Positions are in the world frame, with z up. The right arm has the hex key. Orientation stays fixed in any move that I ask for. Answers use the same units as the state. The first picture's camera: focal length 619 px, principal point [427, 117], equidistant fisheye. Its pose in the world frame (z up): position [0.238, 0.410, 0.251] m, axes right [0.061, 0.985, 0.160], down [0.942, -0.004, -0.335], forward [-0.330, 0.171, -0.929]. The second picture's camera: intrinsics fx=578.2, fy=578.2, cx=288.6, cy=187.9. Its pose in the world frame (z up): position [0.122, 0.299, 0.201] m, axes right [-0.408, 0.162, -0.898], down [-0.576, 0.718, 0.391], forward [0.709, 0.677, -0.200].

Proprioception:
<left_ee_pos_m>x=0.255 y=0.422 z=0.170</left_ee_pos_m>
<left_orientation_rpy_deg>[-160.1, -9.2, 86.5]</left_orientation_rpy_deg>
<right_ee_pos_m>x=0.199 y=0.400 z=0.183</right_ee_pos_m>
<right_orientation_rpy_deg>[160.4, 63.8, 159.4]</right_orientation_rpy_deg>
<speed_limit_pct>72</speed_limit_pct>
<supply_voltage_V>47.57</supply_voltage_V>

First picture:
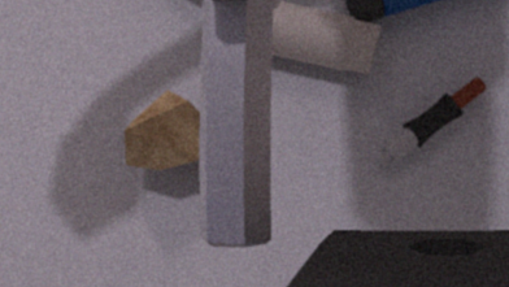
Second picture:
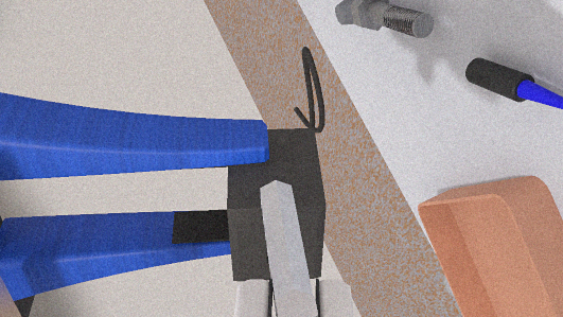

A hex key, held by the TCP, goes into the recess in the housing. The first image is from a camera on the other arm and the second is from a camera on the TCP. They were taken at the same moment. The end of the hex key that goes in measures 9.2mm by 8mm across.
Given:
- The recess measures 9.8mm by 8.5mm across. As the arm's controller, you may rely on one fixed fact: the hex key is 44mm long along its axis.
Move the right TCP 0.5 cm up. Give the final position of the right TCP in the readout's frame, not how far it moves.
x=0.199 y=0.400 z=0.188

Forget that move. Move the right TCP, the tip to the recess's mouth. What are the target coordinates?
x=0.200 y=0.426 z=0.186
